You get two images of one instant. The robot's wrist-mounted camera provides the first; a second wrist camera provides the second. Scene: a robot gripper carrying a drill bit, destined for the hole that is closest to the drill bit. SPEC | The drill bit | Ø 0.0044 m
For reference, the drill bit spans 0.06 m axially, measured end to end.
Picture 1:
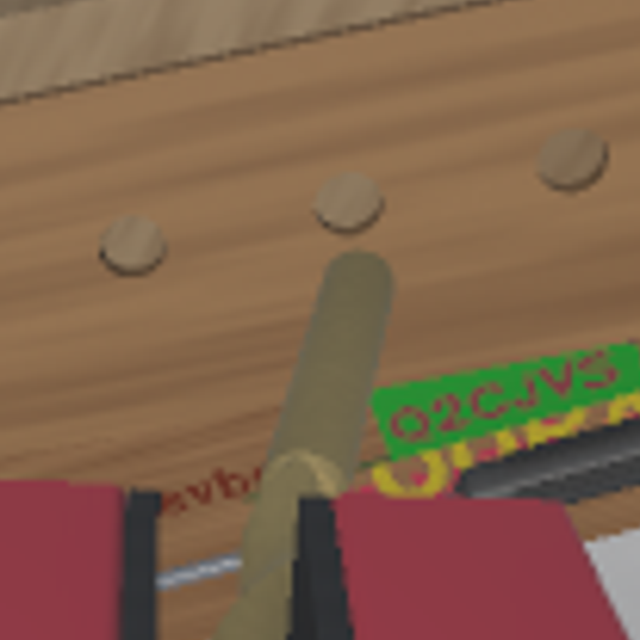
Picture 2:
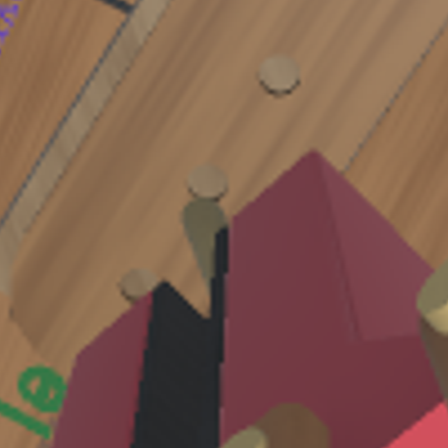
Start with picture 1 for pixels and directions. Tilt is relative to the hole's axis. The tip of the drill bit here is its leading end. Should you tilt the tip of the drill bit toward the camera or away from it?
toward
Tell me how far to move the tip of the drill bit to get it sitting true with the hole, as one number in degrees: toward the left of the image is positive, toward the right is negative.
10.6°
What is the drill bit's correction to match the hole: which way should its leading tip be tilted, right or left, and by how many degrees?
Left, 10.6 degrees
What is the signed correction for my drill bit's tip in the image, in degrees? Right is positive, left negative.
-10.6°
